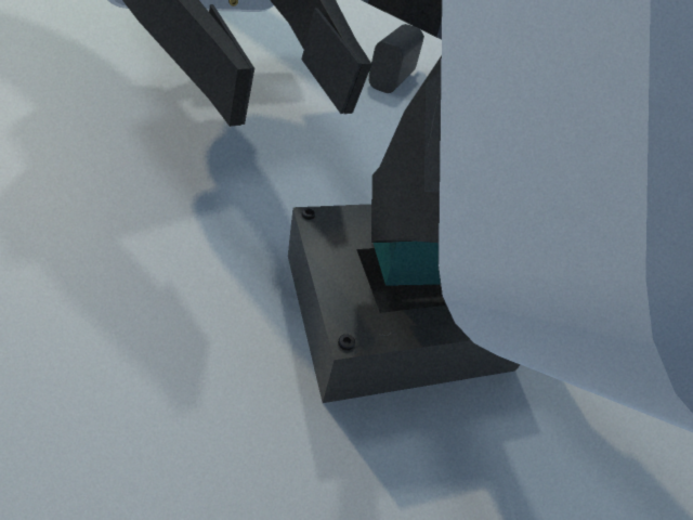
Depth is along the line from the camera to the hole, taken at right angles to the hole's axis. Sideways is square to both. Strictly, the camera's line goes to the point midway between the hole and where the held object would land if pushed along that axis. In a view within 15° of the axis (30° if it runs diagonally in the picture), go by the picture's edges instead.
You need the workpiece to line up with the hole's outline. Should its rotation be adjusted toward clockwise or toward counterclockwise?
It should be adjusted toward counterclockwise.
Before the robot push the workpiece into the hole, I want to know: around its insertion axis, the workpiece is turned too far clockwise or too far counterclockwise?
Too far clockwise
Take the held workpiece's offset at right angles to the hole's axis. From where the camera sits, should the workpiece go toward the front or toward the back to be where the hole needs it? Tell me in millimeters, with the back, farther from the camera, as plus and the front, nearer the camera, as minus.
-5.0 mm
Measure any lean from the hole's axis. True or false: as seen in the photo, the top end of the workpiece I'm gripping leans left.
True
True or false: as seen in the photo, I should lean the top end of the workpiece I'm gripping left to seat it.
False
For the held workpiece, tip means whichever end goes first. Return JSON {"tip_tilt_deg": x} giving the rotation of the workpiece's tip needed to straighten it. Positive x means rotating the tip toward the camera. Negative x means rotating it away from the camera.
{"tip_tilt_deg": -3}
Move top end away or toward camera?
toward
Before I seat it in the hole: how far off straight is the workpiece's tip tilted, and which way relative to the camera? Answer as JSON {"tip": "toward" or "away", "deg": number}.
{"tip": "toward", "deg": 3}
